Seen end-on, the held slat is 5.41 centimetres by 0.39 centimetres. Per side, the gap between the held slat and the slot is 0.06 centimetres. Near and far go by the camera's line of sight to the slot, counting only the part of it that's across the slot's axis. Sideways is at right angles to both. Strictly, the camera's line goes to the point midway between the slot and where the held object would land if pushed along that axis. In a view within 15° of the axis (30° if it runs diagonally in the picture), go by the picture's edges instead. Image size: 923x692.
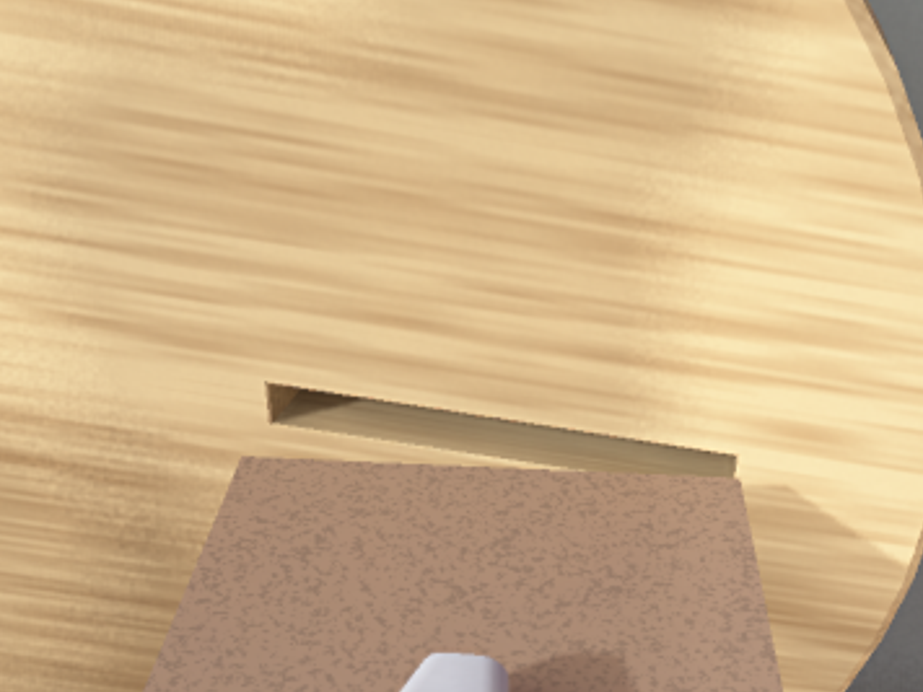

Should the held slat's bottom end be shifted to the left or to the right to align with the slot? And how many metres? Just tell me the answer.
left, 0.001 m
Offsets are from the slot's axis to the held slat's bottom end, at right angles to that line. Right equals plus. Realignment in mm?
-1 mm
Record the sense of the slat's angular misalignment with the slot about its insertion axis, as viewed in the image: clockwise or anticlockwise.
anticlockwise
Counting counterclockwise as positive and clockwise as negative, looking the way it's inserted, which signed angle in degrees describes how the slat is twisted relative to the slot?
2°
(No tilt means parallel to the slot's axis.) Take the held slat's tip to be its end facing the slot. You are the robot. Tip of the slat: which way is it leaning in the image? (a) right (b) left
b
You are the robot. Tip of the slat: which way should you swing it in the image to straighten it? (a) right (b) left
a
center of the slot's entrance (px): (505, 440)
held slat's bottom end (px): (499, 482)
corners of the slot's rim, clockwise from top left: (267, 384), (738, 457), (732, 494), (271, 424)
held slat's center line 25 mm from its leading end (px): (487, 615)
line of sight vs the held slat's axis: 31°
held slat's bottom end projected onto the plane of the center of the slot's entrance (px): (516, 442)
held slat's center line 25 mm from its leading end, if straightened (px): (448, 601)
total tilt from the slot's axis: 9°
